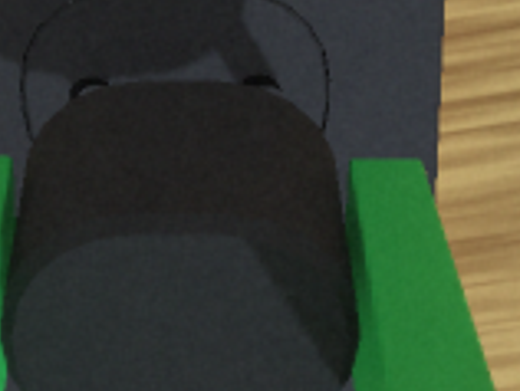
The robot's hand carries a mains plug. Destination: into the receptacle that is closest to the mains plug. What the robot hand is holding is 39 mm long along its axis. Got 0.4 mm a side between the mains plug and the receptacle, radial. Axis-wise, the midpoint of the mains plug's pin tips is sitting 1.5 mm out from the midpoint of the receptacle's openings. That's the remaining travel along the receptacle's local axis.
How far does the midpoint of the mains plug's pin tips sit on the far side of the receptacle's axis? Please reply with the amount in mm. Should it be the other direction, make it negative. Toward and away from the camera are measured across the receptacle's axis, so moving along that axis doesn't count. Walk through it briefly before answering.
Leading end at (181, 99), receptacle at (175, 95)
Gap along the axis ≈ 1.5 mm
Pushed straight in, it lands at (181, 92)
Its miss has a component of 3.0 px to the near side
Scale that way ≈ 7.54 px/mm
Offset = 3.0 / 7.54 = 0.4 mm
Final answer: -0.4
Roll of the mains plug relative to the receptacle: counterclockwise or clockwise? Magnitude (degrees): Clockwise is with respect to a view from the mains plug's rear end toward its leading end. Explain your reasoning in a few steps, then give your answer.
Across its leading end, its midline runs from (78, 99) to (284, 100)
Matched to the receptacle, that would run from (78, 101) to (284, 98)
So it's rolled about 2° clockwise
Final answer: clockwise, 2 degrees
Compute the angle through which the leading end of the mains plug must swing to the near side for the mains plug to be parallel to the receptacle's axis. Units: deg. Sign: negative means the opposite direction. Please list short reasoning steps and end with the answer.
If it were straight, the mains plug would be seen about 33° from end-on
It's seen about 33° from end-on
Its rear end leans 33 - 33 = 0°
Final answer: 0
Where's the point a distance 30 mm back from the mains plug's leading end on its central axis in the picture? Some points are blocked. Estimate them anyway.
(180, 277)
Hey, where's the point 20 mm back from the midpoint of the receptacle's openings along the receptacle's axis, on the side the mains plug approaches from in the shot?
(173, 204)
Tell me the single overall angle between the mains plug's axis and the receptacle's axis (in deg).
0 degrees
